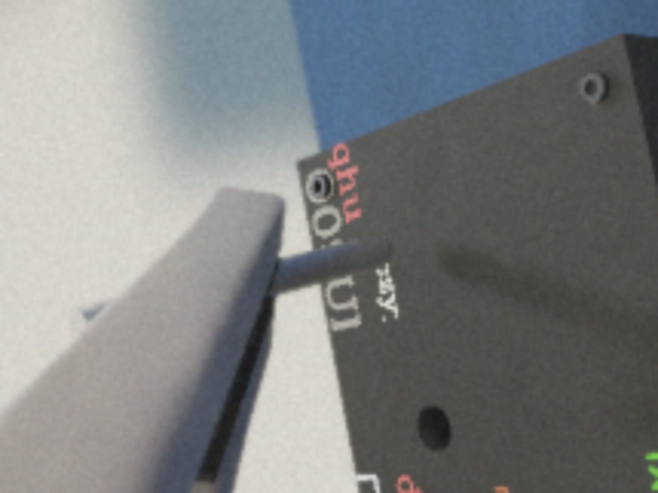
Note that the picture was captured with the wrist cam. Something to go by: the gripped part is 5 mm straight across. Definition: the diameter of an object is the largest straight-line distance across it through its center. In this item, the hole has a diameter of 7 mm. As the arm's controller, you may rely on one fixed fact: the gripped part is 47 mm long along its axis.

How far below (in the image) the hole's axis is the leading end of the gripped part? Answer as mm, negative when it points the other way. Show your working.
Tip at x=388, y=248, hole at x=434, y=428
Gap along the axis ≈ 3.8 mm
Pushed straight in, it lands at x=406, y=246
Its miss has a component of 183.6 px toward the top of the picture
Scale that way ≈ 6.76 px/mm
Offset = 183.6 / 6.76 = 27.2 mm
So: -27.2

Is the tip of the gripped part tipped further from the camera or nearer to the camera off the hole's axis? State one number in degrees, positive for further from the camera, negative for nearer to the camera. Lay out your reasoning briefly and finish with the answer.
Tip at x=388, y=248
30 mm back along its center line: x=205, y=295
If it were straight, that would be at x=217, y=269
The difference has a component of 18.4 px further from the camera
At about 4.71 px/mm, that's 18.4 / 4.71 = 3.9 mm
Its rear end leans asin(3.9 / 30) = 7° that way, so its tip points nearer to the camera
So: -7

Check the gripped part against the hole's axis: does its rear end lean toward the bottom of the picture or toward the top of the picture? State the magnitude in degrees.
Down, 5°

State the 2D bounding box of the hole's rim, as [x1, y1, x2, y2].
[417, 405, 451, 452]

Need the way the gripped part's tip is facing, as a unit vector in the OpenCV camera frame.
[0.71, -0.17, 0.68]
